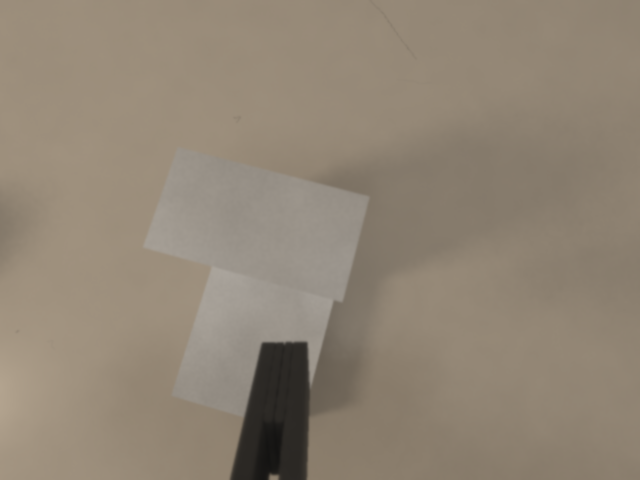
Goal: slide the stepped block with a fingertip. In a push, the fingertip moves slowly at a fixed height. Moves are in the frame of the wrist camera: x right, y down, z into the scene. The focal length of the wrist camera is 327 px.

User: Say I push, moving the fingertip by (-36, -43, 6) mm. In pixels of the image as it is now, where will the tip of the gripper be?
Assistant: (160, 204)

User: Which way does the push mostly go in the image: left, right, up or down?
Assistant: up

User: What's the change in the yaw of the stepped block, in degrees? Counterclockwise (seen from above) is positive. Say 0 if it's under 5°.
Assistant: -16
